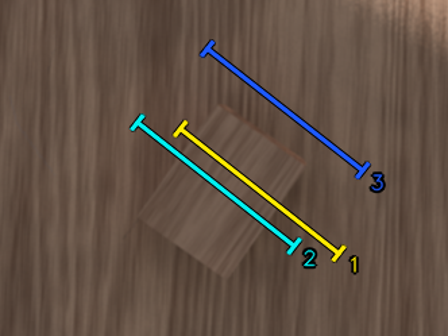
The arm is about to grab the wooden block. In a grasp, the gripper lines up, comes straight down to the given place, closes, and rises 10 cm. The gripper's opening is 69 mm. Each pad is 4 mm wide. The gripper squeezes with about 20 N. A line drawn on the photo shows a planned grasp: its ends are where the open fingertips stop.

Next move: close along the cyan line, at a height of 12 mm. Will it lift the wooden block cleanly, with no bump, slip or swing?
Yes.
